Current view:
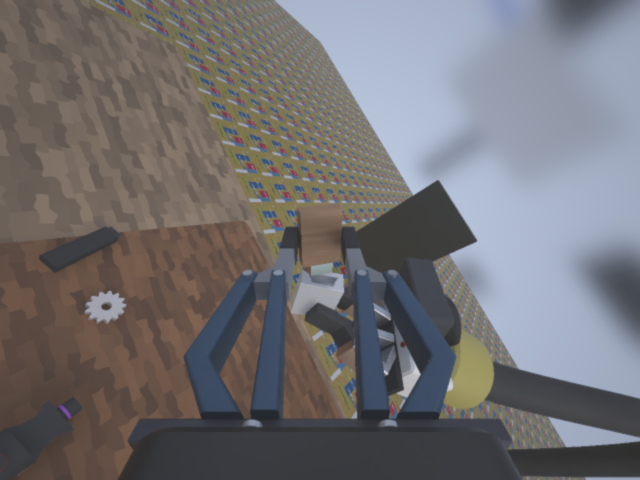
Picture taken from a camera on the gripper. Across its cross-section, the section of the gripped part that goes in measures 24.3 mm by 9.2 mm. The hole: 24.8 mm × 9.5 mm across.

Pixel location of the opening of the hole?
(322, 278)

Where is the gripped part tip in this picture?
(319, 270)

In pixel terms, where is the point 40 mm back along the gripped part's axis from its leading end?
(319, 221)

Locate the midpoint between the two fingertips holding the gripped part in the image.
(320, 235)

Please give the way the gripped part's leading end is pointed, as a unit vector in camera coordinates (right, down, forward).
[0.00, 0.88, 0.48]

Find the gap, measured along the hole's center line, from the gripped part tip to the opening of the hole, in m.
0.010 m

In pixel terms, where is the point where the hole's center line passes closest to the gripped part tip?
(326, 270)

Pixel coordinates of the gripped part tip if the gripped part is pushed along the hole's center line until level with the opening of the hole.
(316, 278)

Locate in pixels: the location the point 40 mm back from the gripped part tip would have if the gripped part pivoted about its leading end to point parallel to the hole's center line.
(335, 230)

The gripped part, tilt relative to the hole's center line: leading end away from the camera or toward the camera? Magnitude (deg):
toward, 8°

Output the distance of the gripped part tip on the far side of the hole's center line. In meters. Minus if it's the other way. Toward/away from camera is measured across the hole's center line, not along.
-0.003

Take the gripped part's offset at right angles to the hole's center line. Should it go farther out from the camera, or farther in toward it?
Farther out from the camera, 3 mm.

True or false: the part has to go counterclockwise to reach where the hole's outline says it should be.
False.

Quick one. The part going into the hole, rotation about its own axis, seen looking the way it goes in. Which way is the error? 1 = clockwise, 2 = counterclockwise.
2

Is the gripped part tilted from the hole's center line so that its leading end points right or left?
right

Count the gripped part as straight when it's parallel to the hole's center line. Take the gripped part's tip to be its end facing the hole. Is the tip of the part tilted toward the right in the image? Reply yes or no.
yes
